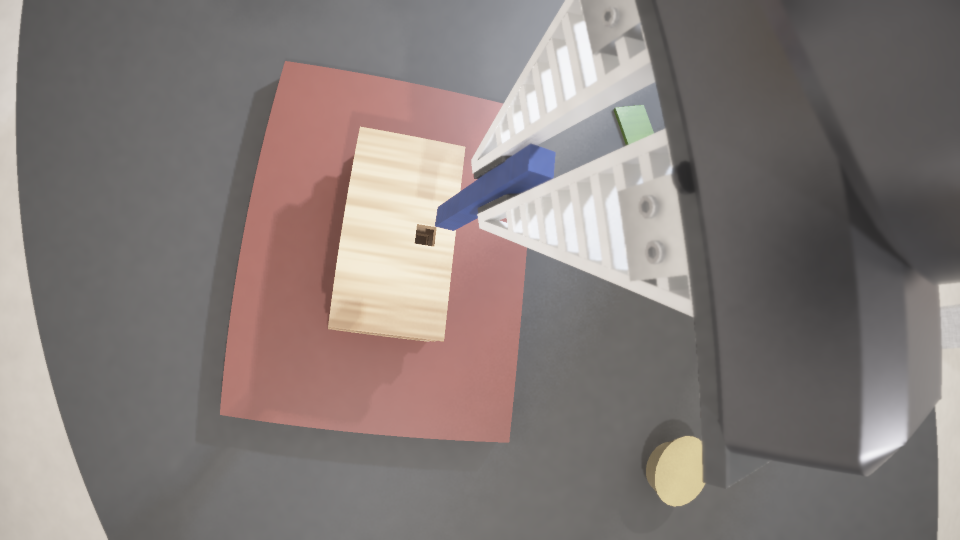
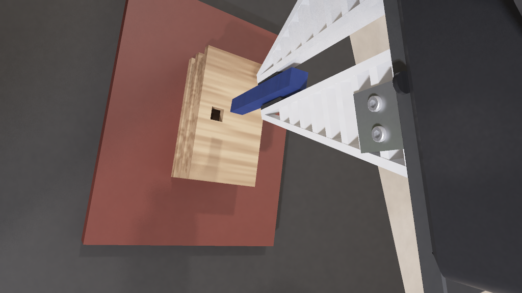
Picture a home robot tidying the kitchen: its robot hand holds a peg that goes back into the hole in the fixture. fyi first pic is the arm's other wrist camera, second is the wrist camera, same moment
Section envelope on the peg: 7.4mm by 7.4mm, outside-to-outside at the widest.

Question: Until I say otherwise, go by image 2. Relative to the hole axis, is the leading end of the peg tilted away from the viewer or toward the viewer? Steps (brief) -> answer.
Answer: If it were straight, the peg would be seen about 30° from end-on
It's seen about 23° from end-on
Its rear end leans 30 - 23 = 7° toward the viewer, so its leading end points away from the viewer
Final answer: Away

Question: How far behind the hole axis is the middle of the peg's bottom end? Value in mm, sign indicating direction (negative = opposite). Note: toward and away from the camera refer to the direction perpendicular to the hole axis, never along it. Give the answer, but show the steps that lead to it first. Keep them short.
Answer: Image 2: leading end at (237, 107), hole at (217, 114)
Image 1: leading end at (445, 219), hole at (425, 235)
Let g be the gap along the axis, d the offset away from image 2's camera, and s the offset downward in image 2
s ≈ -0.6 mm
In image 2 it looks 11.9 mm out along the axis: 0.45 g + 0.9 d = 11.9
In image 1 it looks 9.2 mm out along the axis: 0.28 g - 0.86 d + 0.43 s = 9.2
Solving: g = 29.3 mm, d = -1.4 mm
Final answer: -1.4

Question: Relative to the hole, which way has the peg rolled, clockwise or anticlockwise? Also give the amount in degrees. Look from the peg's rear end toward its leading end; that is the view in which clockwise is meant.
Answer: 2° clockwise

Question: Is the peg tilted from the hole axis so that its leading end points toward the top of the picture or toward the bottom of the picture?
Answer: Down

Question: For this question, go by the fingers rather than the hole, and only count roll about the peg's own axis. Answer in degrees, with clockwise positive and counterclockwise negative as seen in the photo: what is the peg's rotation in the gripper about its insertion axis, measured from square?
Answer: +16°

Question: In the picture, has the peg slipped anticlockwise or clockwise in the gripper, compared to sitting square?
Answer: clockwise
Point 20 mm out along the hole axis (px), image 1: (436, 224)
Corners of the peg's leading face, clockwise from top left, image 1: (437, 207), (456, 211), (453, 231), (434, 226)
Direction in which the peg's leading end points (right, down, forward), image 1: [-0.42, 0.13, 0.90]
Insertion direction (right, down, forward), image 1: [-0.29, 0.14, 0.95]
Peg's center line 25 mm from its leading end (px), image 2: (255, 98)
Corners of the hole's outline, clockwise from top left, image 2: (212, 106), (224, 109), (222, 122), (210, 119)
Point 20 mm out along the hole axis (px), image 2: (231, 109)
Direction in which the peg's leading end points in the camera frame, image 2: [-0.42, 0.05, 0.91]
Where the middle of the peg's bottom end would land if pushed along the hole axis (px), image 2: (215, 113)
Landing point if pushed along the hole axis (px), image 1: (429, 235)

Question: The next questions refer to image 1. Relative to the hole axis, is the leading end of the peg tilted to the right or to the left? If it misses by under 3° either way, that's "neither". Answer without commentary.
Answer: Left
